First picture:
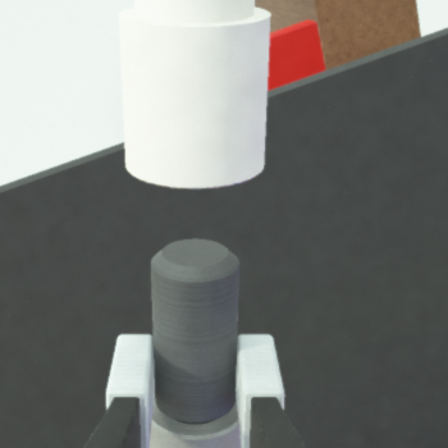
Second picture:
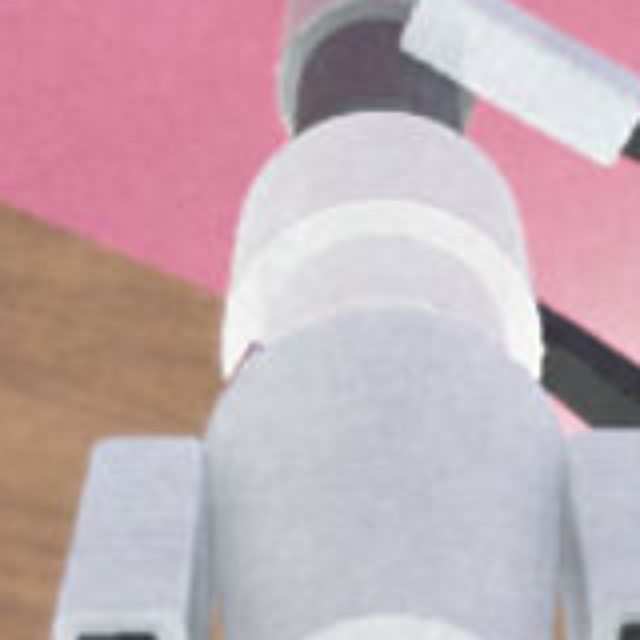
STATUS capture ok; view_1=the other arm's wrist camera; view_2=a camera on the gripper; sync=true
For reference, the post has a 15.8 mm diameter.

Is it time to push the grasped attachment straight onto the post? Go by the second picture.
Yes. It's lined up and straight, so slide it straight on.

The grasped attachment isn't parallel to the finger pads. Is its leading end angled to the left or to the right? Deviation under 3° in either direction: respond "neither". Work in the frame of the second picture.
neither
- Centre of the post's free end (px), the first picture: [194, 252]
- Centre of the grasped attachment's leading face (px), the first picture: [194, 165]
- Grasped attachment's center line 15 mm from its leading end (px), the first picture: [194, 73]
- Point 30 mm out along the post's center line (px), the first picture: [194, 79]
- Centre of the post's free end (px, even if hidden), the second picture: [378, 191]
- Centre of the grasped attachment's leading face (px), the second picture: [380, 248]
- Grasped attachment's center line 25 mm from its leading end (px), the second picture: [382, 358]
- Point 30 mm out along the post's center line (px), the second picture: [380, 307]
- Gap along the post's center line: 15.9 mm
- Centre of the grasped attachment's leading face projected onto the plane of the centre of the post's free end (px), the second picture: [379, 190]
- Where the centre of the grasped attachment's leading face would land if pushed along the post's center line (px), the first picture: [195, 252]

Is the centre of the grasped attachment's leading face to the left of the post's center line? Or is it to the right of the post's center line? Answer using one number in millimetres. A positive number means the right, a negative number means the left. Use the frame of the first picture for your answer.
0.0

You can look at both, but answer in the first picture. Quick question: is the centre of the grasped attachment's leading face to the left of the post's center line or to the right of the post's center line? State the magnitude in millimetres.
0.0 mm

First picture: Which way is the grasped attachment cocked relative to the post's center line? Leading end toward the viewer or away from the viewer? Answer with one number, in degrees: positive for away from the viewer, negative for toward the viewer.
+0.1
